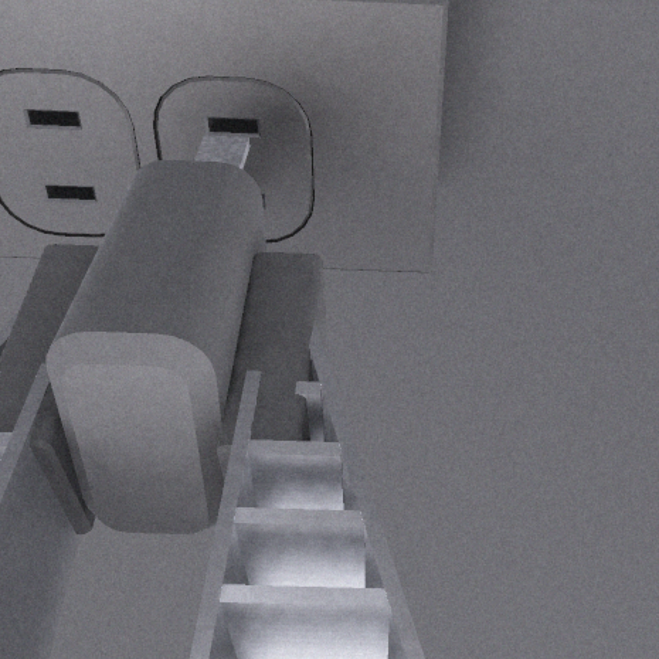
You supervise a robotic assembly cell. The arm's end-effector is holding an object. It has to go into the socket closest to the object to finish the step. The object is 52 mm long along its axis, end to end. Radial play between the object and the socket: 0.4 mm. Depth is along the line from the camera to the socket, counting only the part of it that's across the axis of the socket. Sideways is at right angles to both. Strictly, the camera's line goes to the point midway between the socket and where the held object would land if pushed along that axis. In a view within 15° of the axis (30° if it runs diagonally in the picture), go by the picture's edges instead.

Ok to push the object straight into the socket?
Yes. It's lined up and straight, so push it straight in.
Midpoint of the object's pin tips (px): (231, 178)
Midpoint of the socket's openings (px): (236, 165)
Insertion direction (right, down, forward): [0.00, -0.60, 0.80]
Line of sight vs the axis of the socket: 33°
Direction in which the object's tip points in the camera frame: [0.00, -0.60, 0.80]
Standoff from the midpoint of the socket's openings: 0.0039 m
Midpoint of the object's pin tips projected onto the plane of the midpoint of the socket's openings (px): (235, 164)
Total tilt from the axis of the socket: 0°
